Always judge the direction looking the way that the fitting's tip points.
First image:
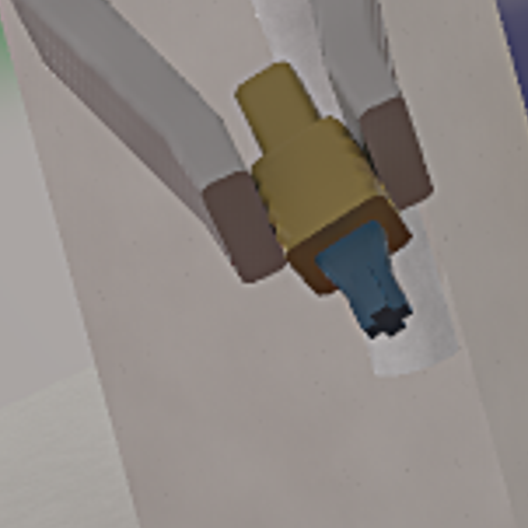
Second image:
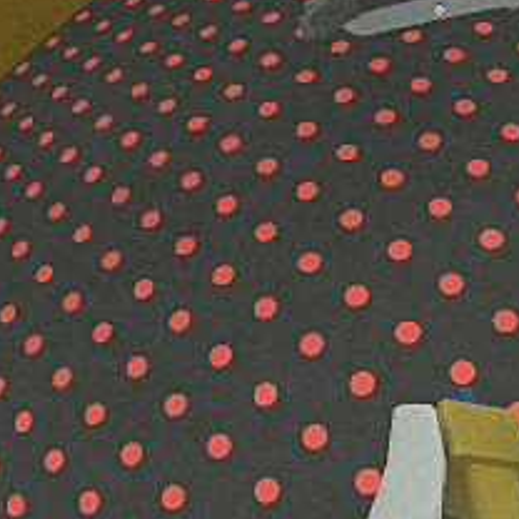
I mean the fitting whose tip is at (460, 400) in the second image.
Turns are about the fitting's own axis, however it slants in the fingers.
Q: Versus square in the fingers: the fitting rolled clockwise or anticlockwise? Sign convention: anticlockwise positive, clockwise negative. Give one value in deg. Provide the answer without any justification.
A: -11
